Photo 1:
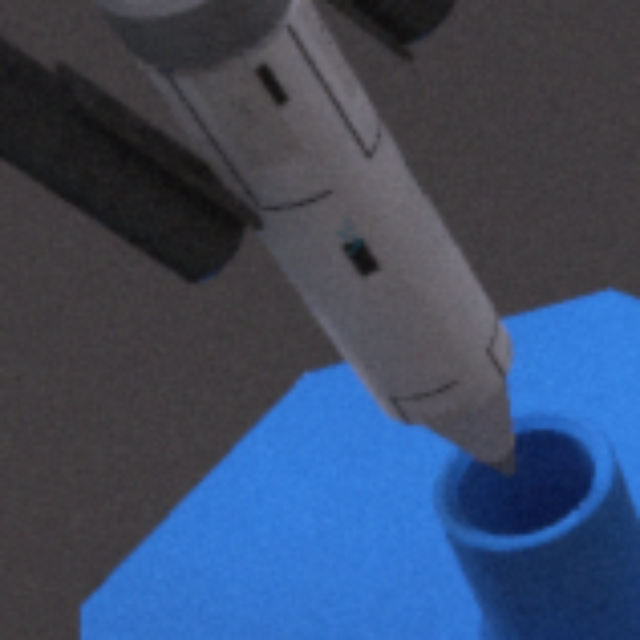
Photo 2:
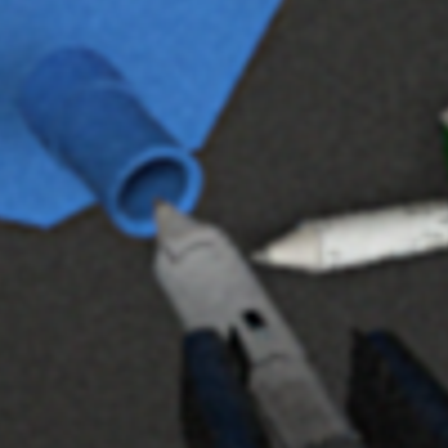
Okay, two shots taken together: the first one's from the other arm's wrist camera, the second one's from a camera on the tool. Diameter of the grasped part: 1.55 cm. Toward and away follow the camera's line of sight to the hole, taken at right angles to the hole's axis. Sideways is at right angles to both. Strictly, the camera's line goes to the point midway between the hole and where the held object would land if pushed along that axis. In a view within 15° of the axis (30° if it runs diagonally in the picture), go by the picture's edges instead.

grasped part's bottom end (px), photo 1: [510, 470]
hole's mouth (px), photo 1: [523, 475]
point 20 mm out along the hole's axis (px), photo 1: [478, 365]
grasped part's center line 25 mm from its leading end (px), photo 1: [429, 346]
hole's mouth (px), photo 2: [157, 193]
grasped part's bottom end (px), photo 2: [156, 200]
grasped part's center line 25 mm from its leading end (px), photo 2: [201, 271]
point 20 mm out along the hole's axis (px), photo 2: [203, 245]
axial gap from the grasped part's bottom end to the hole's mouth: 2 mm
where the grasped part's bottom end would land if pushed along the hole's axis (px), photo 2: [151, 195]
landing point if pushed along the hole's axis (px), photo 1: [514, 481]

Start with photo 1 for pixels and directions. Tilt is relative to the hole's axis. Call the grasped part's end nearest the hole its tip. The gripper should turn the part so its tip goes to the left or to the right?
So the tip goes to the left.

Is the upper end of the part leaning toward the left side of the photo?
Yes

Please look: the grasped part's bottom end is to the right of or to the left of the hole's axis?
left

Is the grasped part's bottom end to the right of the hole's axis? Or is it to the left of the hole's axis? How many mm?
1 mm left

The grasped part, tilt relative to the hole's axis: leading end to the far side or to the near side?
far side

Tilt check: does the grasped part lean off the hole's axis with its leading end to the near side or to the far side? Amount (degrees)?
2° to the far side
